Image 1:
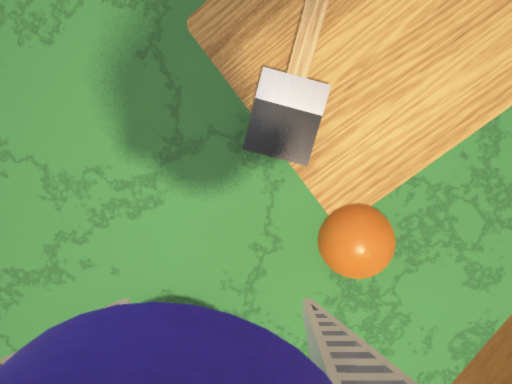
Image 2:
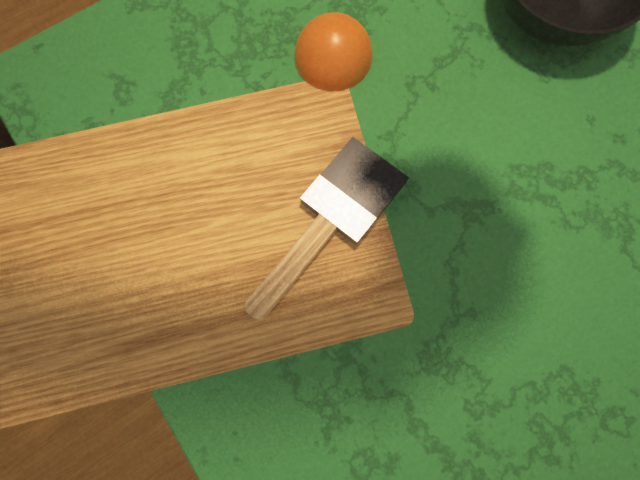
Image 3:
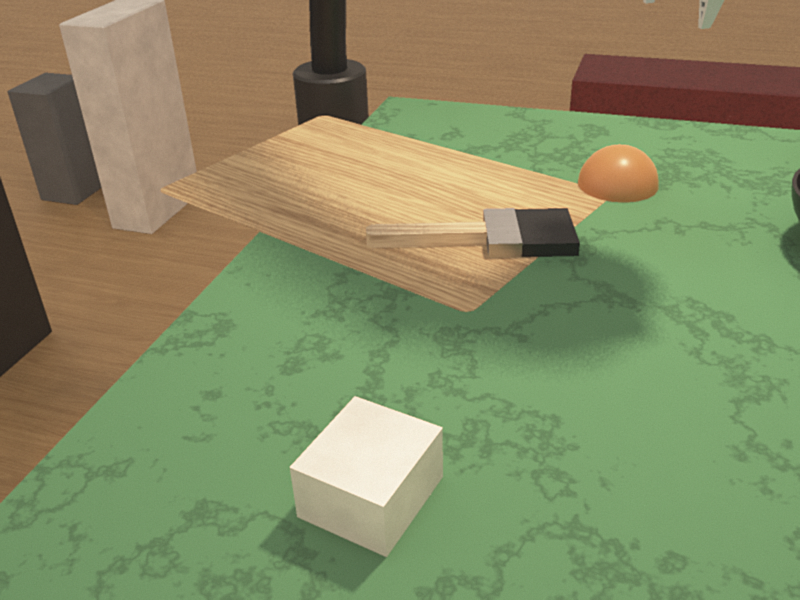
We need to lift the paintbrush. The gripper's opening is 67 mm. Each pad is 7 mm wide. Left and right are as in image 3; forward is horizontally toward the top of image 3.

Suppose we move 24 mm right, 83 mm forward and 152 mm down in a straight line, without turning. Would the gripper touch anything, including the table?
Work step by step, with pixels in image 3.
Path of the gripper's tip: (675, 14) to (649, 169)
Height above the table: 181 mm to 28 mm
After 168 mm, a finger hits the dome at (626, 148).
Answer: Yes
